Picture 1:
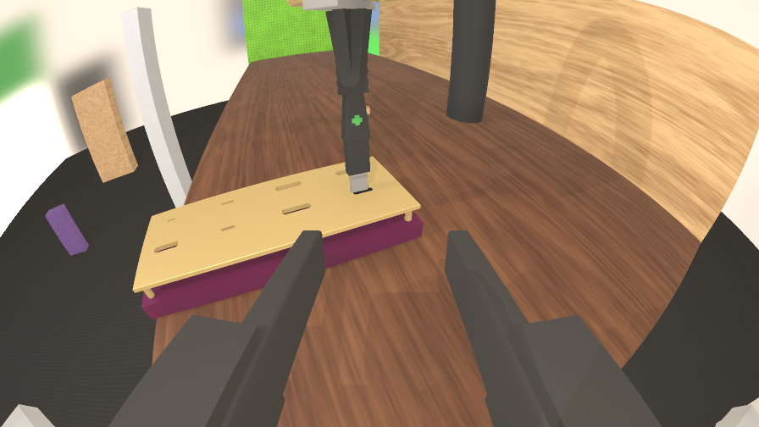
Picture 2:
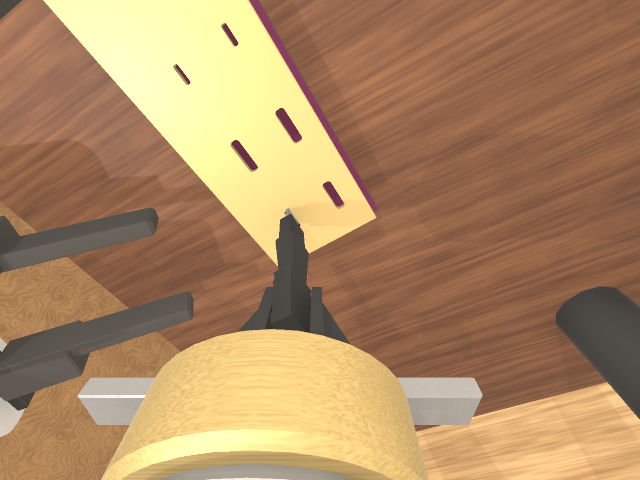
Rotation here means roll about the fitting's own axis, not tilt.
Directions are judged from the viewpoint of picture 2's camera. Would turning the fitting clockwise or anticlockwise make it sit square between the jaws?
clockwise

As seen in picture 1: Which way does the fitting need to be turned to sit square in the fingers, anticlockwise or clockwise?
clockwise

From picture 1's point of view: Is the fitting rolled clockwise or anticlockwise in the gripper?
anticlockwise

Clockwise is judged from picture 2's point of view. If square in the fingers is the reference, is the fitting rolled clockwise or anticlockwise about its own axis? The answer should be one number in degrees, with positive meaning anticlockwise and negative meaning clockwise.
29
